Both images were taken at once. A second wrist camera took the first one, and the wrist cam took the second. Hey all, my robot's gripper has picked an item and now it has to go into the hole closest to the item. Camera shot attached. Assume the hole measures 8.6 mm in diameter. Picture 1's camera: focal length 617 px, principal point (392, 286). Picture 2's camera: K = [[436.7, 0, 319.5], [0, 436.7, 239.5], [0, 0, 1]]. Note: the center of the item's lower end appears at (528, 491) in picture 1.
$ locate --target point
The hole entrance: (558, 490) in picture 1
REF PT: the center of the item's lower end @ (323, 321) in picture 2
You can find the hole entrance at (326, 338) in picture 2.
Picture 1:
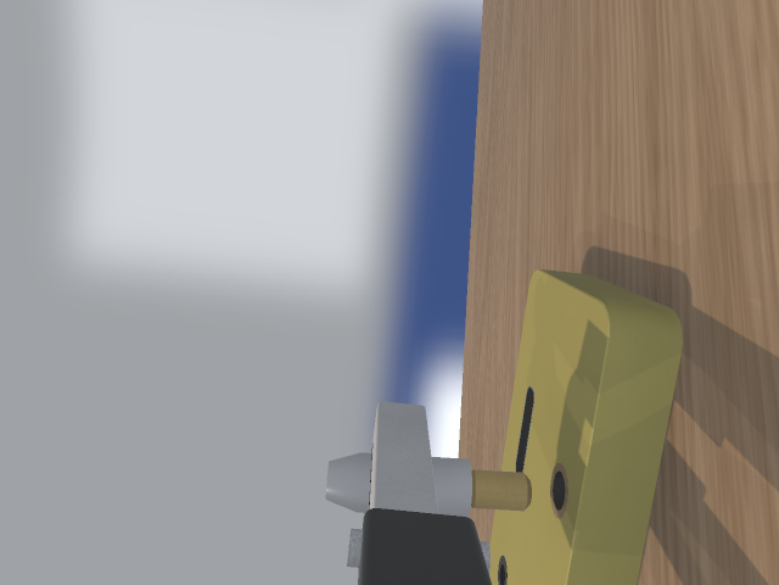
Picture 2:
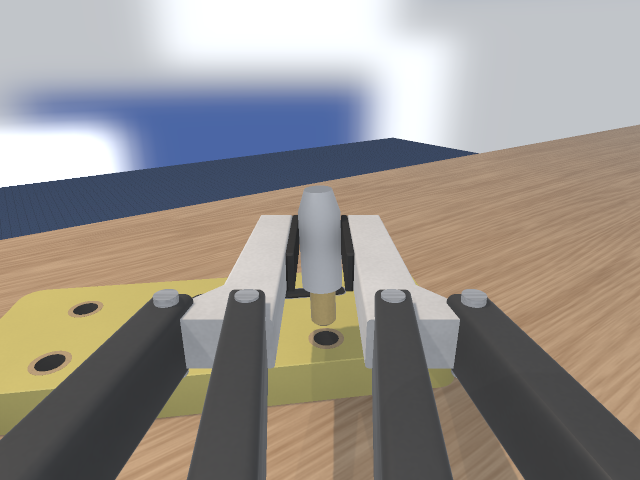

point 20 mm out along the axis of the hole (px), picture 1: (472, 482)
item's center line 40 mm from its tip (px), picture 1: (352, 481)
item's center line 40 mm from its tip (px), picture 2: (318, 207)
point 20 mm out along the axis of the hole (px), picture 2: (326, 286)
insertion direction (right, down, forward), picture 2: [0.00, 0.93, 0.38]
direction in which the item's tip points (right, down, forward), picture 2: [0.04, 0.93, 0.37]
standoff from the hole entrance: 7.0 mm
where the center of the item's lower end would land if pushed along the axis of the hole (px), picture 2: (323, 338)
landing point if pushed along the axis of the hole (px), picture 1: (558, 494)
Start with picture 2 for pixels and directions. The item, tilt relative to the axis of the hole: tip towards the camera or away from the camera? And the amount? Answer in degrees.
0 degrees
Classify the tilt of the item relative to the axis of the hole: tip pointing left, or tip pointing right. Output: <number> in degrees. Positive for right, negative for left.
2
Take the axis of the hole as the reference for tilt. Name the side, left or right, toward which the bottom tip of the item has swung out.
right
